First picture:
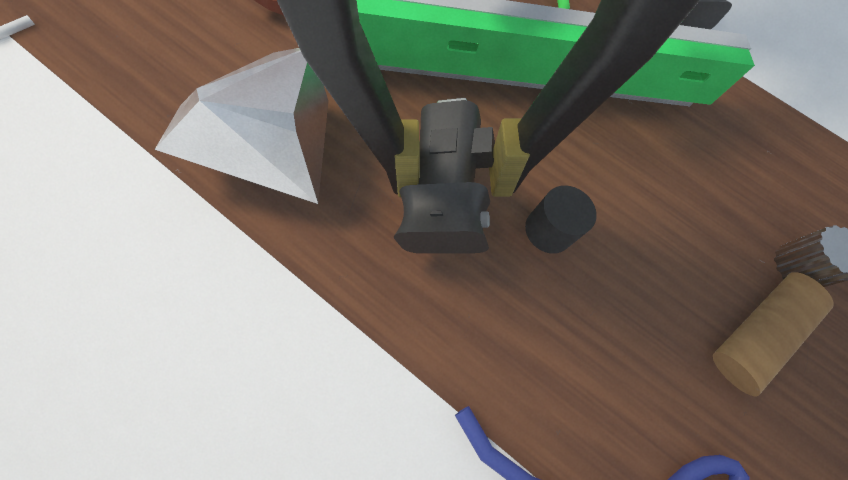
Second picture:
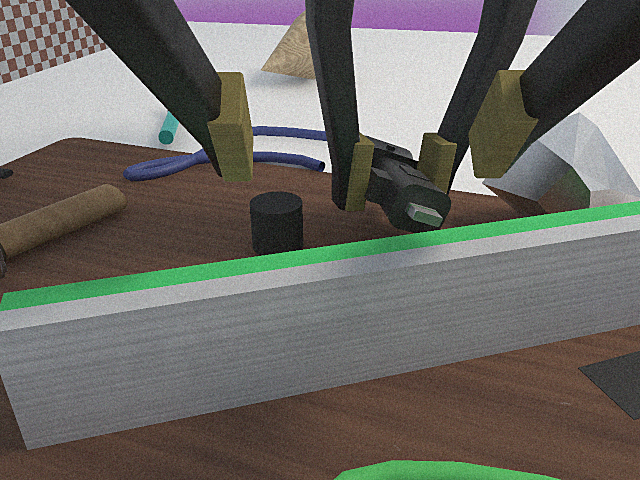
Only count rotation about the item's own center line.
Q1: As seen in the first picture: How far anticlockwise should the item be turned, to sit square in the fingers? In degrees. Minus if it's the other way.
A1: -16

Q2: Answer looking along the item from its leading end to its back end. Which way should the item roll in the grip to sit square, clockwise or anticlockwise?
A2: Anticlockwise
